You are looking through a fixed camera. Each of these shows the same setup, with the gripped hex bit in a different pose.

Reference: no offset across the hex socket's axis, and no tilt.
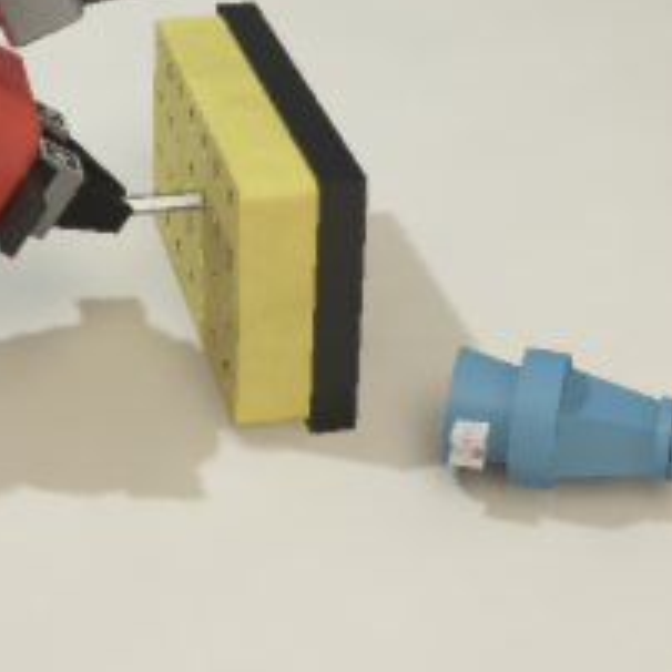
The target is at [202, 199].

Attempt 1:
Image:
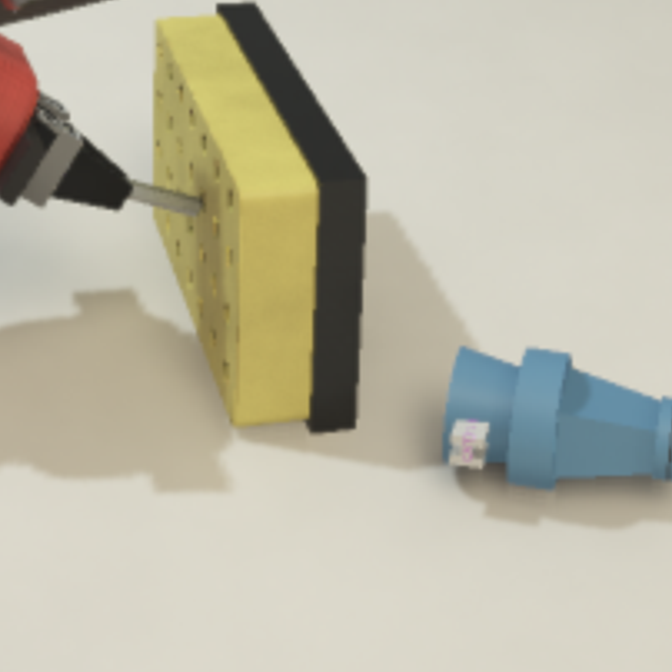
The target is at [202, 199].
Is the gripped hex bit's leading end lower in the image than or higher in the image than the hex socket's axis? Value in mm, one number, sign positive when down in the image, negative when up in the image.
2.8

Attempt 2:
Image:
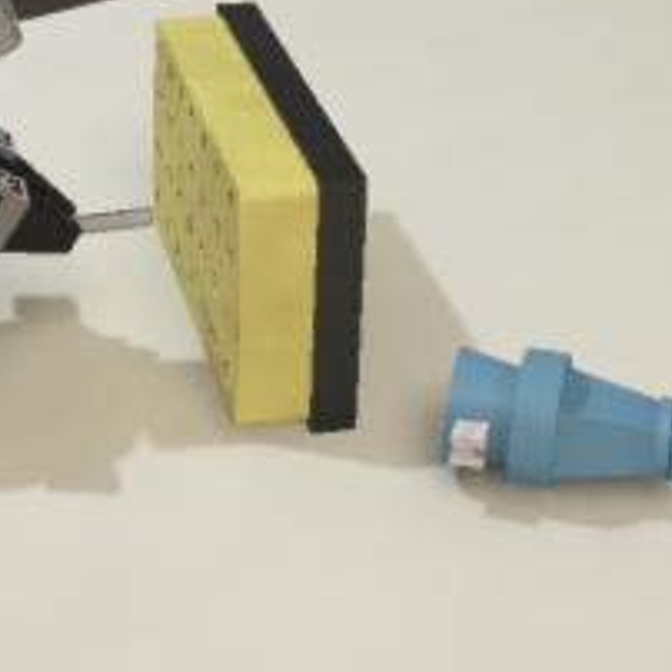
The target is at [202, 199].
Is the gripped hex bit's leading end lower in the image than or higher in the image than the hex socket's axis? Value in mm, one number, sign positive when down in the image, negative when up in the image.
4.2

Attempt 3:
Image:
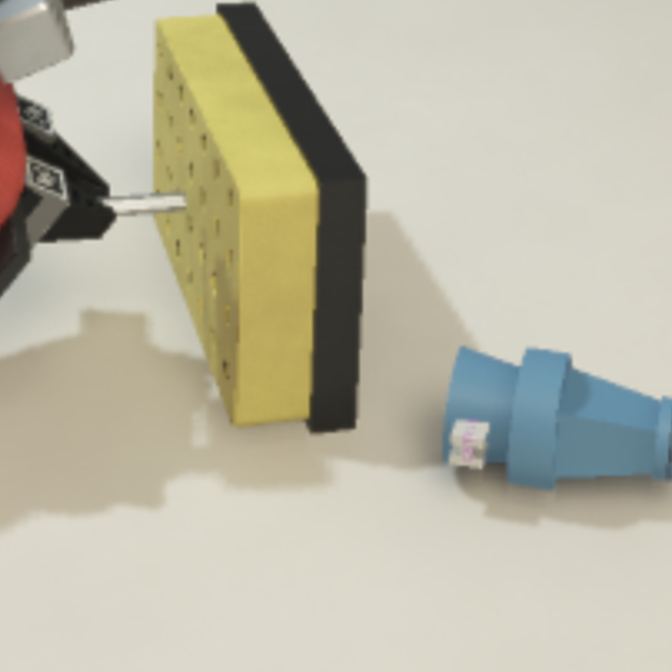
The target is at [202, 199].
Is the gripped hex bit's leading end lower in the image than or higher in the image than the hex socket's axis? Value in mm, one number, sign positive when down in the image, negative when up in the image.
0.0

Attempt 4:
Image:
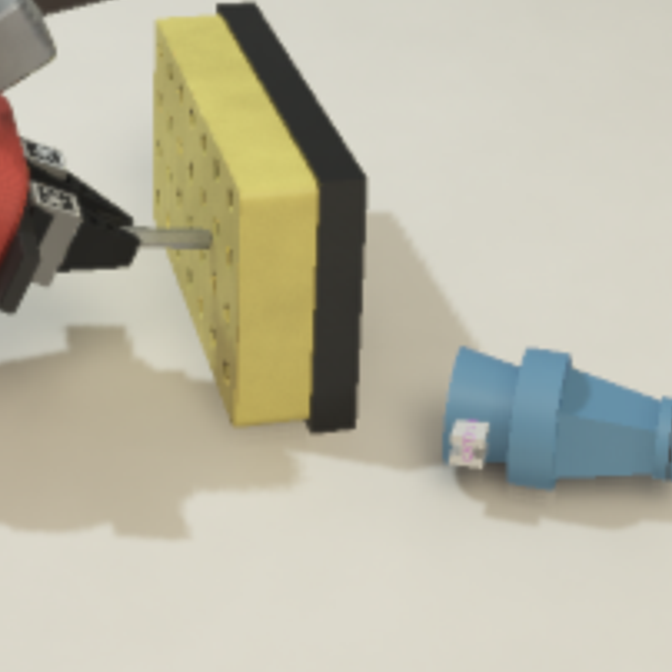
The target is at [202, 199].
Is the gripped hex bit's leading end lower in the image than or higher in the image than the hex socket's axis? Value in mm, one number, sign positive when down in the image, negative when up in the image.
13.8

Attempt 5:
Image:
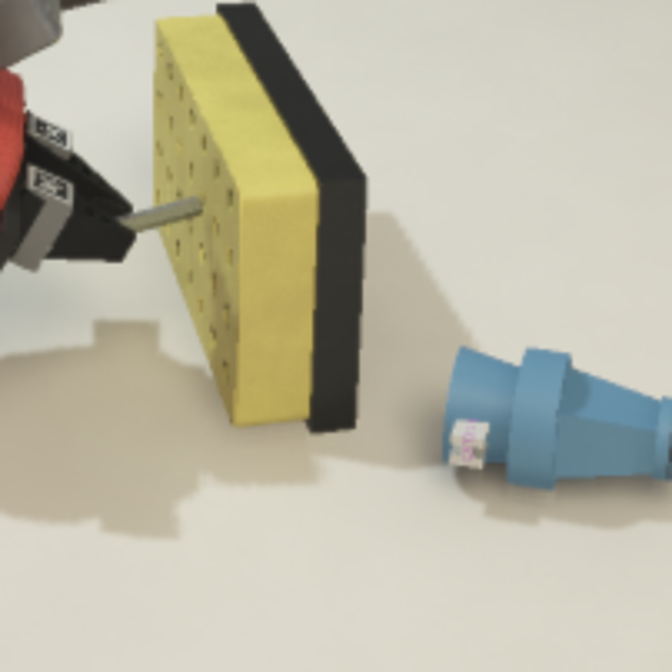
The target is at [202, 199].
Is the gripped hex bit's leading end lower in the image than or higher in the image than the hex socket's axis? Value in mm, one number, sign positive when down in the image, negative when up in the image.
1.8

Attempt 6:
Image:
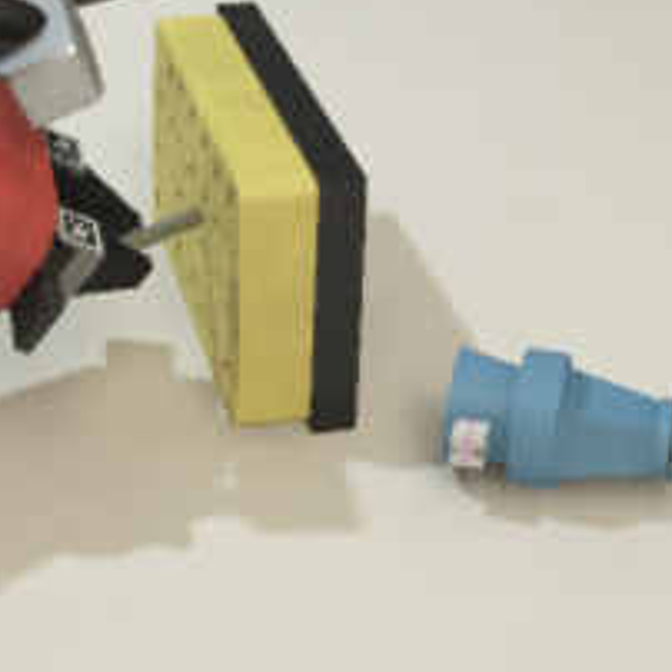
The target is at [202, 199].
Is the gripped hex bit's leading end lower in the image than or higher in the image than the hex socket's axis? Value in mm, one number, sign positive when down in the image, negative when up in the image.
5.1

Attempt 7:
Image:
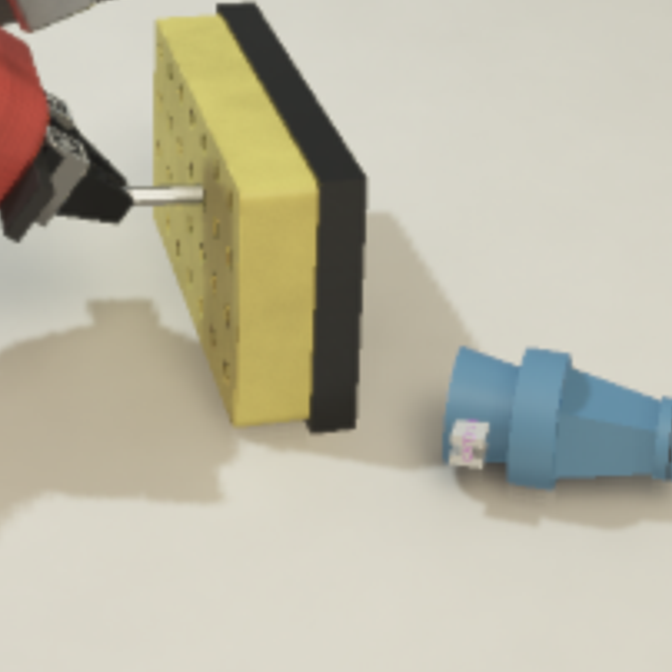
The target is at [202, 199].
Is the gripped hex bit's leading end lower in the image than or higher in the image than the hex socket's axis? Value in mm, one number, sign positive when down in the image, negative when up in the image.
-2.1
